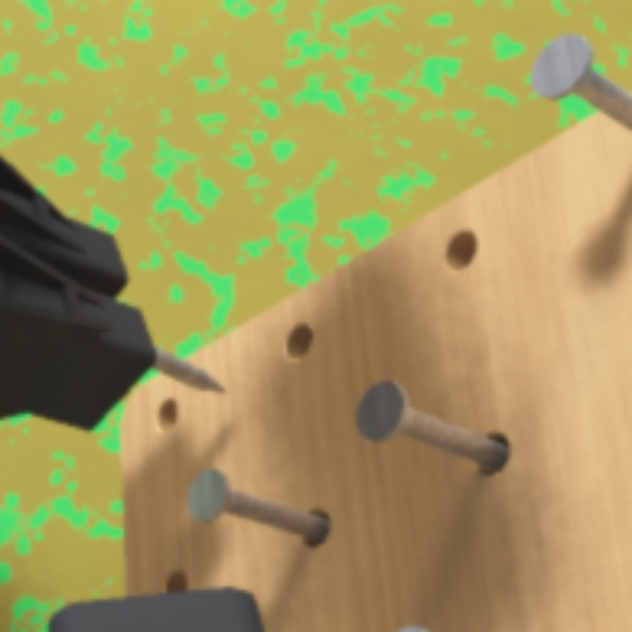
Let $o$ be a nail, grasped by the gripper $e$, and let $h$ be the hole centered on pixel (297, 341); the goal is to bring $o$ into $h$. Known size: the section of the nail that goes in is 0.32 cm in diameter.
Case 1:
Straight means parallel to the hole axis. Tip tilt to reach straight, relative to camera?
7° away from the camera.

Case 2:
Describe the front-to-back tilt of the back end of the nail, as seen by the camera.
Leaning away from the camera

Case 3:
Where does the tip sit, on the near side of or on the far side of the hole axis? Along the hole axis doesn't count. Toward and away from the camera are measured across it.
Far side

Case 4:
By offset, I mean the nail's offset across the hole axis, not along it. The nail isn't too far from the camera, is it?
Yes, it is.

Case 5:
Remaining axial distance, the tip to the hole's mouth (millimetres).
4.3 mm

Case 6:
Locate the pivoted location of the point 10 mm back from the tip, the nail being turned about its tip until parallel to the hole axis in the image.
(174, 373)

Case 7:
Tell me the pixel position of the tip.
(225, 391)

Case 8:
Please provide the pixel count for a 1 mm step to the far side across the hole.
4.5

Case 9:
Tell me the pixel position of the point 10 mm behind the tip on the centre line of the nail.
(173, 366)

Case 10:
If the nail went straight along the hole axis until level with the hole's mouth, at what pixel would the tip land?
(246, 399)

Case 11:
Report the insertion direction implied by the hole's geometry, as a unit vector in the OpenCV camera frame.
[0.79, 0.23, 0.56]

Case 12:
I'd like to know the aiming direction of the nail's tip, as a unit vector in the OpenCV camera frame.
[0.81, 0.34, 0.48]
